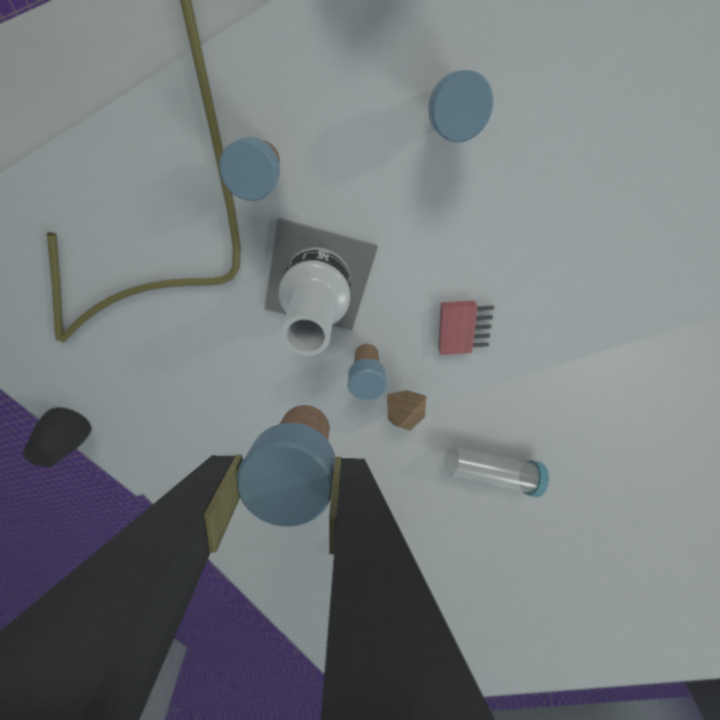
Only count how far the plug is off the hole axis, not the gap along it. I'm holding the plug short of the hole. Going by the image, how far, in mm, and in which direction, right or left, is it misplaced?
8 mm, right
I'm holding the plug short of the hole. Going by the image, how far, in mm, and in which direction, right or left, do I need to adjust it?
8 mm, left
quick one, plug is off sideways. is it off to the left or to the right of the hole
to the right
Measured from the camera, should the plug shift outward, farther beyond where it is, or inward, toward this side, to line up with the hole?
Outward
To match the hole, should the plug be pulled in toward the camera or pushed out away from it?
Pushed out
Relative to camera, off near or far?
Near
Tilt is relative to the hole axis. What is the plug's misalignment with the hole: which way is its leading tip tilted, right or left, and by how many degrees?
Right, 5 degrees
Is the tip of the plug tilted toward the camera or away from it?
away
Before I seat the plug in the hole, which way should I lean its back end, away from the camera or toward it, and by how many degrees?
Away from the camera, by 20 degrees.
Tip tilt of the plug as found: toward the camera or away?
As found, the tip is tilted 20° away from the camera.
